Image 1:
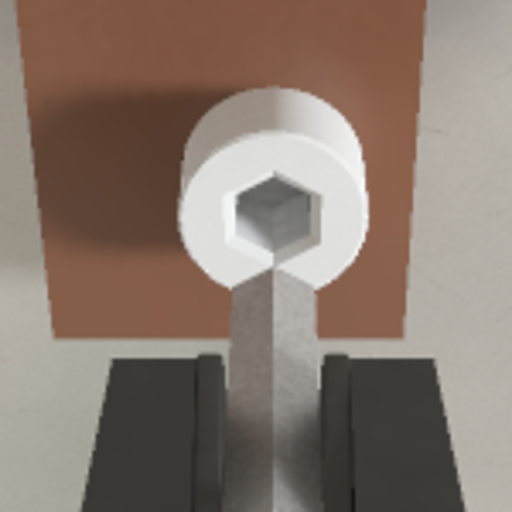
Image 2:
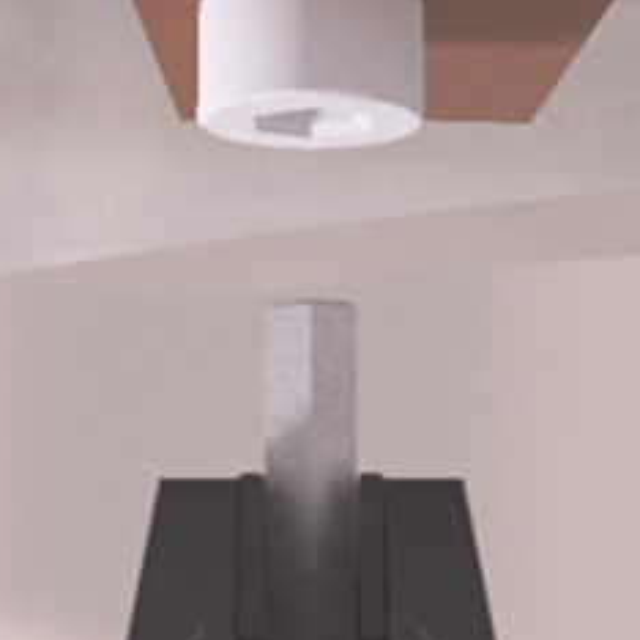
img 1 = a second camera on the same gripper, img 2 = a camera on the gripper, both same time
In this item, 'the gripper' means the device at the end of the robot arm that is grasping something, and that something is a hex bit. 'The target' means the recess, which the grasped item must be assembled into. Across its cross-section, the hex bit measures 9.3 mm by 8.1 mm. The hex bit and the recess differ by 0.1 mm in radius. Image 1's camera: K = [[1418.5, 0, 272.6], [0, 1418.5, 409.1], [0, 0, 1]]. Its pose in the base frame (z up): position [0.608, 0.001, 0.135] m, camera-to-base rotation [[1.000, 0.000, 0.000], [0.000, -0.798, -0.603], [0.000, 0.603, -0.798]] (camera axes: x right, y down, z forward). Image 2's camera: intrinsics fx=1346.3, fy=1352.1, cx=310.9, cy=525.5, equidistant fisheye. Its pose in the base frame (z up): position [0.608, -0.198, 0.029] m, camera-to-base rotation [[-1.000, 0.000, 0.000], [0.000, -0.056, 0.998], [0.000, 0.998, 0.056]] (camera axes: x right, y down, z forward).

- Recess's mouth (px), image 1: [272, 219]
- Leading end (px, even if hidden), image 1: [273, 303]
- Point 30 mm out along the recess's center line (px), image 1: [272, 381]
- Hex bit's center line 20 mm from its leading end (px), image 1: [273, 425]
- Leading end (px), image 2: [310, 304]
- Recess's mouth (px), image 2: [311, 123]
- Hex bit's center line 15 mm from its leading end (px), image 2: [311, 470]
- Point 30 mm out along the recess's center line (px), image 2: [311, 450]
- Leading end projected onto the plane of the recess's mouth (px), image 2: [310, 124]
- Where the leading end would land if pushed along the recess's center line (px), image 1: [273, 219]
